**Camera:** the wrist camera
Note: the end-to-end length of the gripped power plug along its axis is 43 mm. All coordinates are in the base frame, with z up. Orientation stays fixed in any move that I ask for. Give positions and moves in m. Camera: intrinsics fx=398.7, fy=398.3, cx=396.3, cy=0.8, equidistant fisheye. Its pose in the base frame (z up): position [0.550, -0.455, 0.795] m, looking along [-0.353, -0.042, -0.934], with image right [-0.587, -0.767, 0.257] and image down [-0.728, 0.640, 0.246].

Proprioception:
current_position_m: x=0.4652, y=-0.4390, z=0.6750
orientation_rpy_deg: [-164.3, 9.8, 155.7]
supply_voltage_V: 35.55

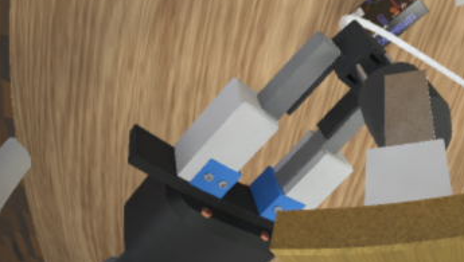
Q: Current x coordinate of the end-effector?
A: 0.4652
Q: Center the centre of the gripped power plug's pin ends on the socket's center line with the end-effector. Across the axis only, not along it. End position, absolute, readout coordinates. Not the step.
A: x=0.4651, y=-0.4369, z=0.6750
